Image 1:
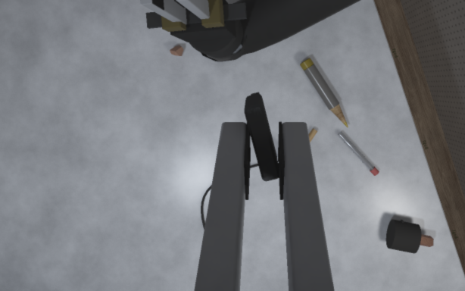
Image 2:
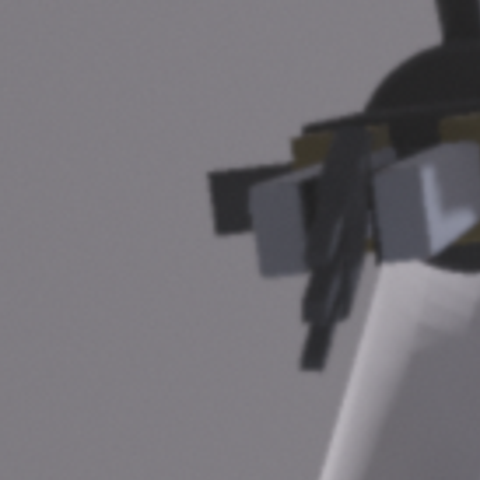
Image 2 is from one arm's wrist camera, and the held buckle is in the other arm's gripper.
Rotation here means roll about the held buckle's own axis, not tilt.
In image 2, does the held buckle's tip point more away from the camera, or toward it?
toward
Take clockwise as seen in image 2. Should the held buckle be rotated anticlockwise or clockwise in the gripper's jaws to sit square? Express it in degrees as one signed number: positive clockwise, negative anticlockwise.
-14
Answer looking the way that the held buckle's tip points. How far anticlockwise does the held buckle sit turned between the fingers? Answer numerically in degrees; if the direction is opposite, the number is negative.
14
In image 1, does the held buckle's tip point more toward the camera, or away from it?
away
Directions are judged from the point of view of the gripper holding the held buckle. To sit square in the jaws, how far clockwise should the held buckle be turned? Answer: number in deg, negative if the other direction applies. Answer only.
14
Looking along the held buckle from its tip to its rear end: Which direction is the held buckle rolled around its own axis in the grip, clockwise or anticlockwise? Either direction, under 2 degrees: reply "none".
clockwise
